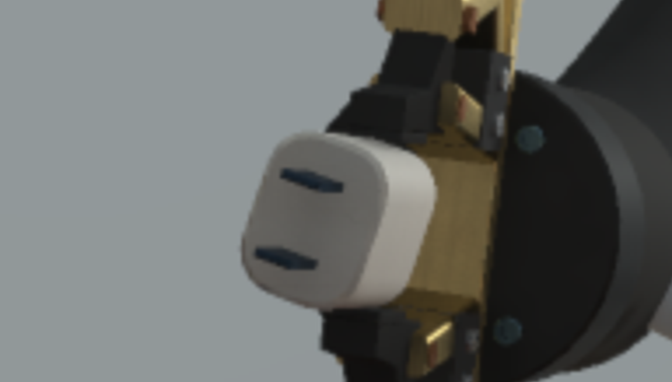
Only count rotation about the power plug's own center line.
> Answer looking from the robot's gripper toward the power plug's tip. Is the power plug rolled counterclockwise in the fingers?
Yes
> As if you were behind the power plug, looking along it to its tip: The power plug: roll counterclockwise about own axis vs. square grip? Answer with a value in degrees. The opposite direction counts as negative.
+12
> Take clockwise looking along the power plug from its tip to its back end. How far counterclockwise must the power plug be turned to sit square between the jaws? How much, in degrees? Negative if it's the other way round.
+12
